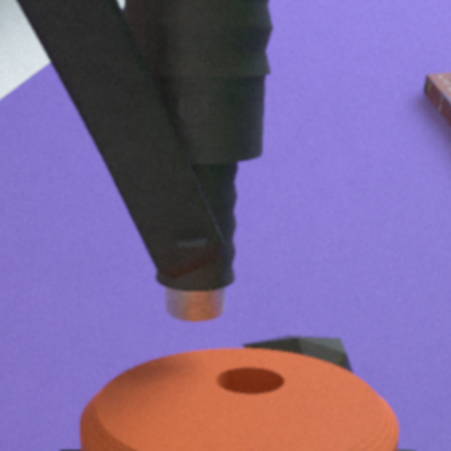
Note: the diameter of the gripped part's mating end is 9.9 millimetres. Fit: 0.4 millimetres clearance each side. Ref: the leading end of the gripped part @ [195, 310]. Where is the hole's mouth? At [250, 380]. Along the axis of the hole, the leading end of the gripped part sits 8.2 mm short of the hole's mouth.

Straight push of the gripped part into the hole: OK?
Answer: Not yet. Swing the gripped part's tail end 6.4° away from the camera, pivoting on its tip. Shift the gripped part 9 mm right and 10 mm toward the camera. Then push it straight in.

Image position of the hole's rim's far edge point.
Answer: [248, 367]

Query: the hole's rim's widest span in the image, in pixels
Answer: 68 px

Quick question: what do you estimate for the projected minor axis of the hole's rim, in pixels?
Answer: 27 px

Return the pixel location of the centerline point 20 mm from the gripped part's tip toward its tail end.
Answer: [195, 191]

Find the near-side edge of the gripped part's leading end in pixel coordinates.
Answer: [194, 321]

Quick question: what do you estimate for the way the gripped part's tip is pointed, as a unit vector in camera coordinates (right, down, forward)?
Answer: [-0.02, 0.93, 0.38]

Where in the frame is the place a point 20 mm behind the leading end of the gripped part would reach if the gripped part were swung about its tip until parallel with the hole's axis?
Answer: [194, 189]

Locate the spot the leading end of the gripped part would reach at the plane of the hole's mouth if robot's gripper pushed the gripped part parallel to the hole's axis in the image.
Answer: [195, 356]
